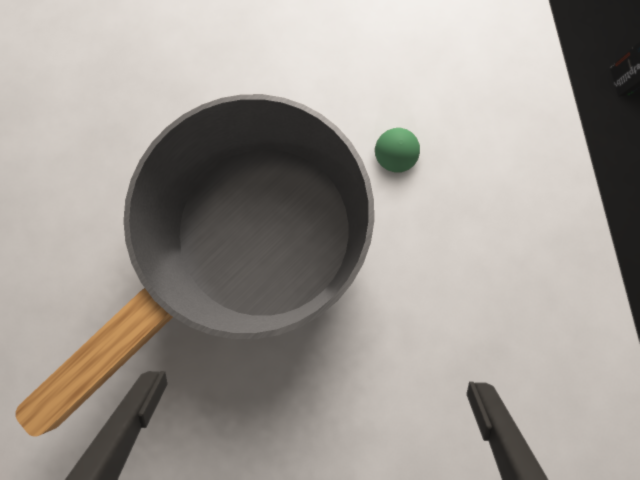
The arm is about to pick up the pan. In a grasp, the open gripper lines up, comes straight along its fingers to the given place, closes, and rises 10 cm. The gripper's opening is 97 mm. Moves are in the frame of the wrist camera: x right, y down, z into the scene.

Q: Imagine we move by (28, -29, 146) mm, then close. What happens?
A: It swings in the fingers, since they grip too far from its center of mass.
